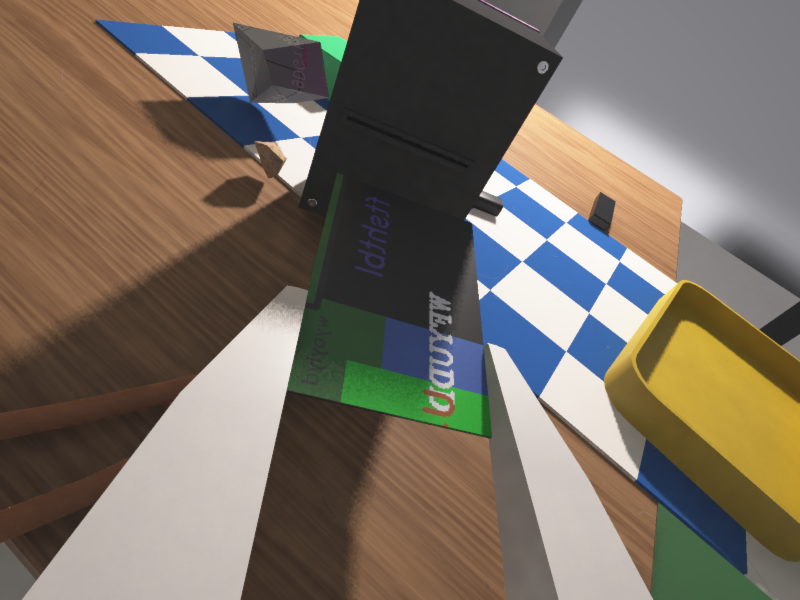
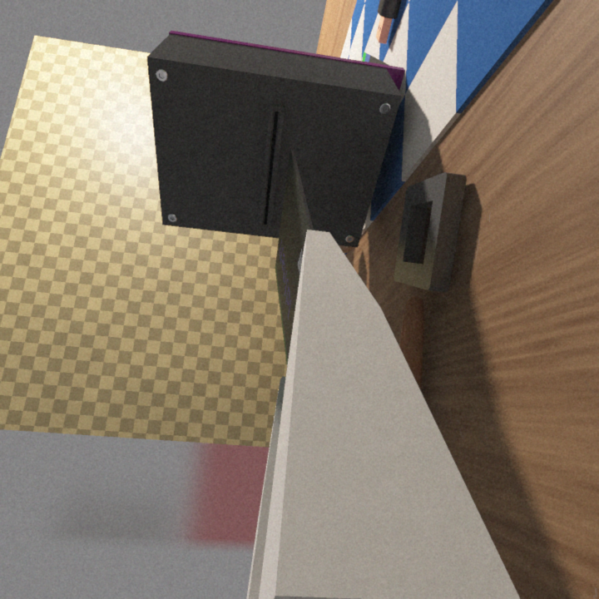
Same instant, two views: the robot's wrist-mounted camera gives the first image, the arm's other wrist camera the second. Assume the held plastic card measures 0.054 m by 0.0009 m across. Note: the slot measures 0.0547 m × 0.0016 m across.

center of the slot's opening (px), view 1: [410, 143]
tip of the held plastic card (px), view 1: [407, 199]
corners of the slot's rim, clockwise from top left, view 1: [349, 117], [467, 165], [465, 168], [348, 120]
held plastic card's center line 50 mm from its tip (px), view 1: [400, 302]
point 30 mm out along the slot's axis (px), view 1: [411, 178]
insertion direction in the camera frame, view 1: [0.00, -0.68, 0.73]
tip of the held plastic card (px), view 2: [282, 214]
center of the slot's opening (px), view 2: [270, 174]
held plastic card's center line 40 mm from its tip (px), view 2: [294, 281]
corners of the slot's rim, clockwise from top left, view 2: [274, 113], [278, 114], [266, 224], [263, 223]
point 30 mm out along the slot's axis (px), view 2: [266, 208]
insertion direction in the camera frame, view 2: [0.00, -0.68, 0.73]
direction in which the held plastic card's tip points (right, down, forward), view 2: [-0.12, -0.69, 0.71]
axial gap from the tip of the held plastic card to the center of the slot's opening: 34.3 mm
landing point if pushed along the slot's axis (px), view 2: [284, 173]
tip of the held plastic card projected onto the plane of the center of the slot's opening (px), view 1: [406, 158]

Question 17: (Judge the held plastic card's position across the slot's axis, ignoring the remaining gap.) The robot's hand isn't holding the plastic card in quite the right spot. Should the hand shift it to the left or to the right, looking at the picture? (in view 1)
It should shift it to the right.

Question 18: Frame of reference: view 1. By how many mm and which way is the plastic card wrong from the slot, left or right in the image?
1.7 mm left

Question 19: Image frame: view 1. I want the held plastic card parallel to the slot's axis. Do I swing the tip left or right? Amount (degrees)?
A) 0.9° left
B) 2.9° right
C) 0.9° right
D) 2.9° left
D

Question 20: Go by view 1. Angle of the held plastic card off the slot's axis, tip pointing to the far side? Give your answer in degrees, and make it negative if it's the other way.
-6.0

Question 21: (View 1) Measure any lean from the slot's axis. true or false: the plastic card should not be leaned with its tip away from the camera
false

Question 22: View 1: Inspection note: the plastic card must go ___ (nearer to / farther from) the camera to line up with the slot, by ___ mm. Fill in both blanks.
Nearer to, 6.3 mm

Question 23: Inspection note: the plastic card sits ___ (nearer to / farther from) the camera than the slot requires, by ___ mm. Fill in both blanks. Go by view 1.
Farther from, 6.3 mm

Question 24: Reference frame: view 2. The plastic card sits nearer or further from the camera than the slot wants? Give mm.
Nearer, 0.8 mm.
